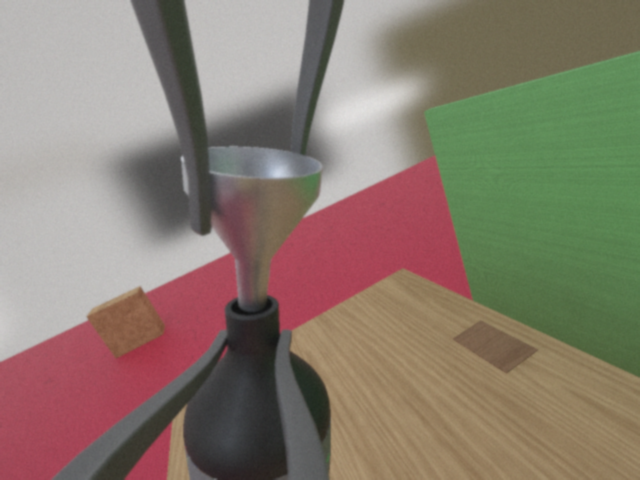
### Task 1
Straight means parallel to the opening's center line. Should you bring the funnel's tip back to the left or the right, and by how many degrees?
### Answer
The right, 4°

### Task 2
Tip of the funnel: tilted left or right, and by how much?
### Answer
Left by 4°

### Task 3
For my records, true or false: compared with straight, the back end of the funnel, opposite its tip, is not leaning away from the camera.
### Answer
True
